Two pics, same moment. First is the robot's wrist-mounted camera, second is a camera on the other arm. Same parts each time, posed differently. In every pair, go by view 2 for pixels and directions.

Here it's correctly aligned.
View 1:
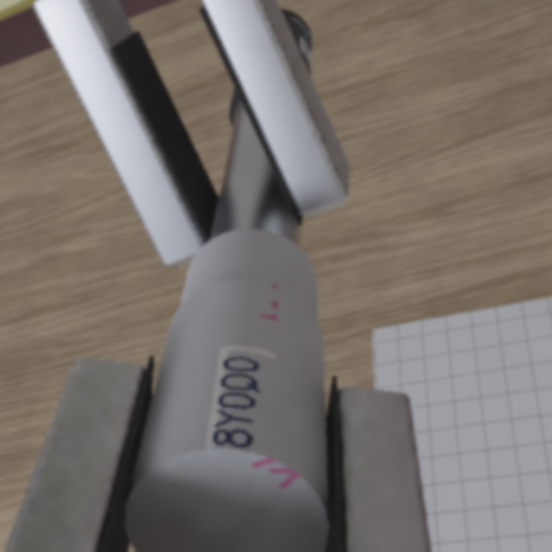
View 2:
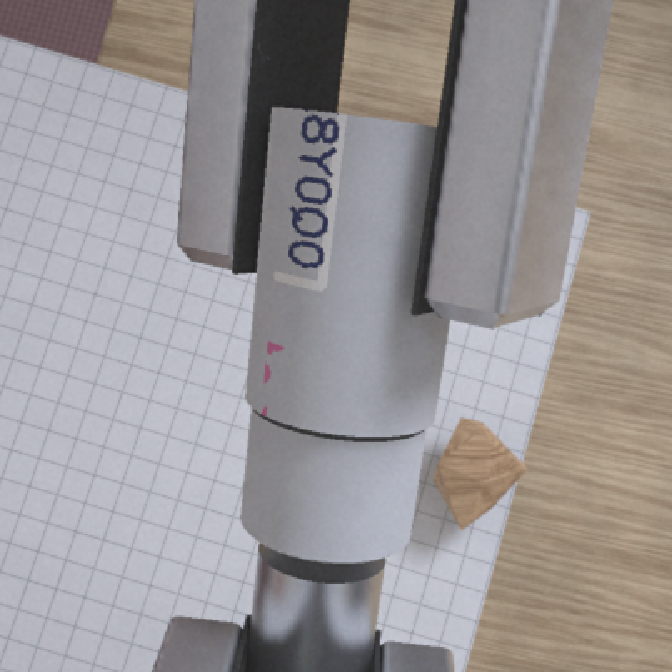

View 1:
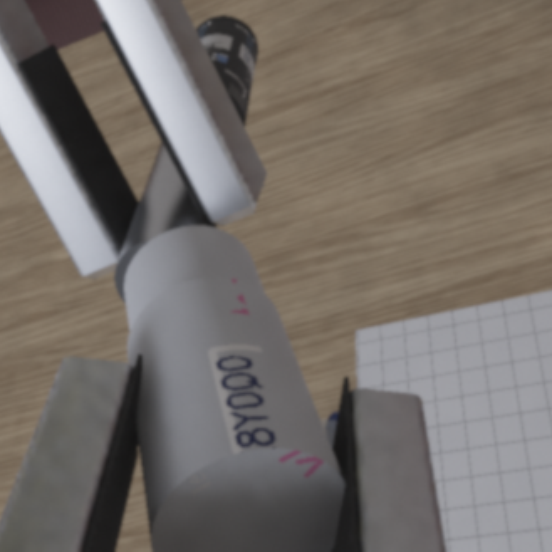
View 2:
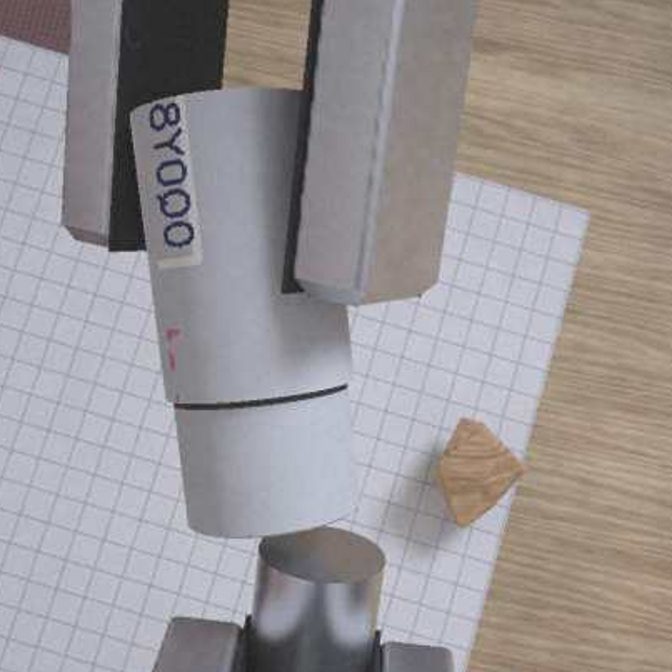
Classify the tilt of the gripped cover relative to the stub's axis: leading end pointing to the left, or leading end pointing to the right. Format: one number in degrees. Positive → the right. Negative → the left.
13

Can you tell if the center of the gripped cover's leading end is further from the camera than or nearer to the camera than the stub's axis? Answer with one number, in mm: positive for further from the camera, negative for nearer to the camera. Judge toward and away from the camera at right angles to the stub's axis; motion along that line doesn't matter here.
-0.3

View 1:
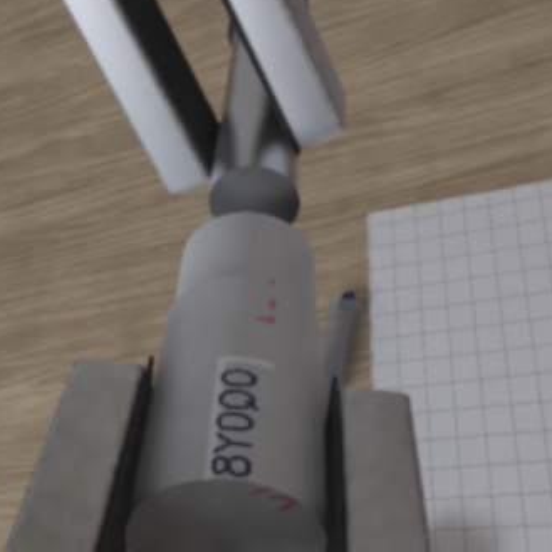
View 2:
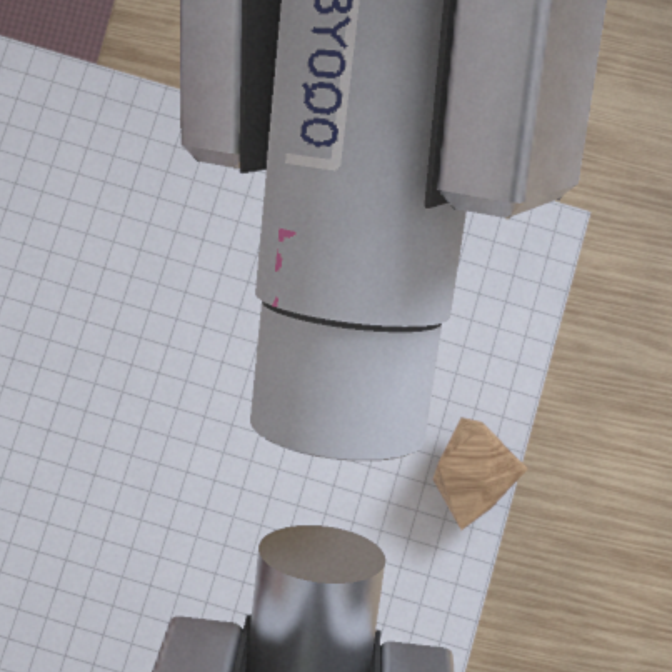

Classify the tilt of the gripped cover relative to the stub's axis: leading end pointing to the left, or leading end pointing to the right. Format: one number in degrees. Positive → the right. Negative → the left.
0

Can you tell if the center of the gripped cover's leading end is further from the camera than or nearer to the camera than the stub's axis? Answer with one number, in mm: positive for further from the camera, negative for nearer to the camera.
-0.1
